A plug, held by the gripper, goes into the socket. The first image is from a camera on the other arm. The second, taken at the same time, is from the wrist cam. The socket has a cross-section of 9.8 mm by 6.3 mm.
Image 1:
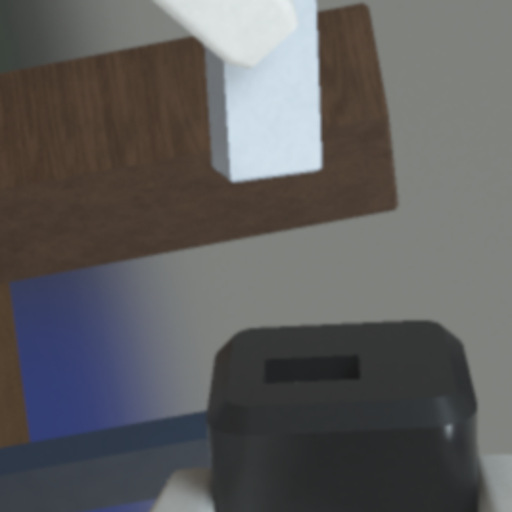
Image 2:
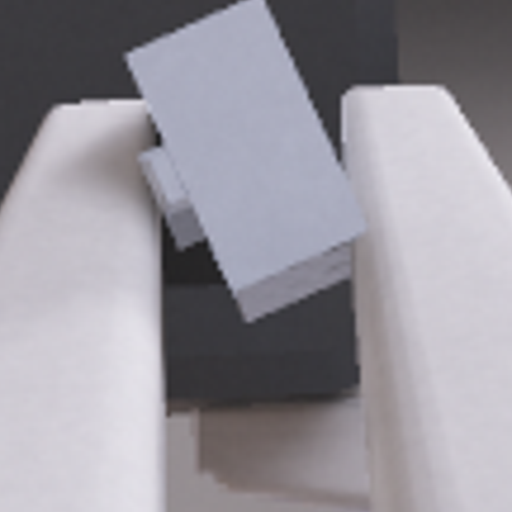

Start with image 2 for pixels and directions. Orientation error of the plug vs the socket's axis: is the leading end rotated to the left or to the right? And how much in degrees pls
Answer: 1° right

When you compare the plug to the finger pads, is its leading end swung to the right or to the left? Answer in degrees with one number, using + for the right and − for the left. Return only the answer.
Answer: +1

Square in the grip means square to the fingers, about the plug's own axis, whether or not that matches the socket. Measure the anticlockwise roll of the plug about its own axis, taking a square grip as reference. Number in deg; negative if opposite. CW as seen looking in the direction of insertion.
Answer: +21

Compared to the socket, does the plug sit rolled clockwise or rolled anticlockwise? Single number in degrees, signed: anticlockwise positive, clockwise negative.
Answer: +21

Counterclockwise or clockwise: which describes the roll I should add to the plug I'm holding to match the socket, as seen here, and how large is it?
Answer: Clockwise, 21°.

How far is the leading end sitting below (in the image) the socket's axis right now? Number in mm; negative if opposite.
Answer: +3.0

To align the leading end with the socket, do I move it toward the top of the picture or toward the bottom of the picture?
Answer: Up
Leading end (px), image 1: (266, 170)
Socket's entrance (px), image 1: (312, 369)
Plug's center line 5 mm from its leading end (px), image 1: (264, 117)
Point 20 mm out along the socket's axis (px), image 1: (301, 179)
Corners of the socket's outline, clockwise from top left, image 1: (265, 359), (358, 354), (360, 379), (263, 383)
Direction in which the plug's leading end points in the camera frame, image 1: [0.03, 0.91, 0.42]
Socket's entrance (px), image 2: (205, 192)
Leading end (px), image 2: (260, 211)
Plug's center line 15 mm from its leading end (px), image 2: (253, 174)
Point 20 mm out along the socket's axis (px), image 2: (198, 151)
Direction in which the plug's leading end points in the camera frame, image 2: [0.03, 0.15, 0.99]
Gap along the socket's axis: 21.9 mm
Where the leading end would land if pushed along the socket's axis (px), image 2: (261, 250)
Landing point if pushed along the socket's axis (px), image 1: (280, 381)
